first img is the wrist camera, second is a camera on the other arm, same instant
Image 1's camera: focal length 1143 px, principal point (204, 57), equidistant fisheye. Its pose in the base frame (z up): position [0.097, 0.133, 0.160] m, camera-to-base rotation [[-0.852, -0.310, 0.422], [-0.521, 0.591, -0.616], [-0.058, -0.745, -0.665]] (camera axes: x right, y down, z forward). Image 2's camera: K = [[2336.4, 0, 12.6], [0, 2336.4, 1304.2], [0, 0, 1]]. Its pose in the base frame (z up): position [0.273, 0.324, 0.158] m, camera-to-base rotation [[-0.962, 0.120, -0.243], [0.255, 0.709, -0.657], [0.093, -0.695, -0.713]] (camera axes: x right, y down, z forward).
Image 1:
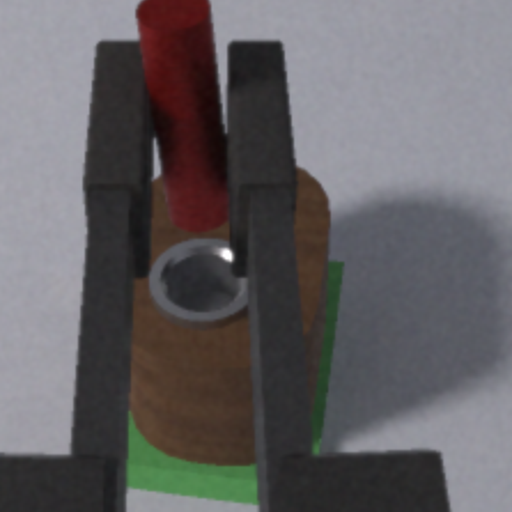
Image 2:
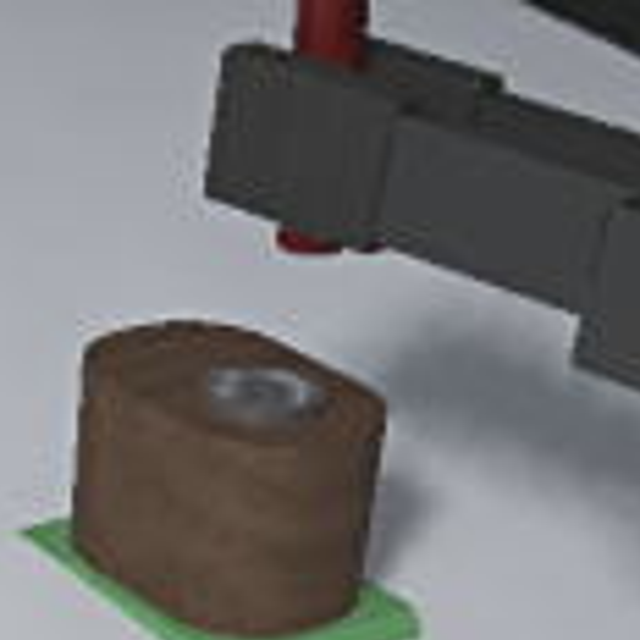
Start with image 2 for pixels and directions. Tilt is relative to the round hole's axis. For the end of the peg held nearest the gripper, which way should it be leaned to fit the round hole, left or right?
right

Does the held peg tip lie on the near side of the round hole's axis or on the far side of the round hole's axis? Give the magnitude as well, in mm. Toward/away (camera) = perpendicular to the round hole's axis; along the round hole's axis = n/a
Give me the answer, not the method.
Near side, 2.2 mm
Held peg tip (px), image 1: (200, 208)
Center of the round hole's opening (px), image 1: (203, 278)
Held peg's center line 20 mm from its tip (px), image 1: (183, 87)
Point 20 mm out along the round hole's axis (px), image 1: (196, 177)
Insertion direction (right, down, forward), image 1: [0.05, 0.79, 0.61]
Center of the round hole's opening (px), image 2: (262, 387)
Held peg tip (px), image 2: (311, 244)
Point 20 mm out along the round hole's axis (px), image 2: (282, 223)
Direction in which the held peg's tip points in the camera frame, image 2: [0.00, 0.72, 0.69]
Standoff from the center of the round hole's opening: 18.6 mm
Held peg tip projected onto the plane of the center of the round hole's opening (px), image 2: (291, 396)
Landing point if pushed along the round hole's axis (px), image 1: (207, 301)

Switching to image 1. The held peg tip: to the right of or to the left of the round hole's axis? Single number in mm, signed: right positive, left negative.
0.2

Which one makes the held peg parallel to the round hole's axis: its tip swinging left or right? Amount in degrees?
Left, 3 deg
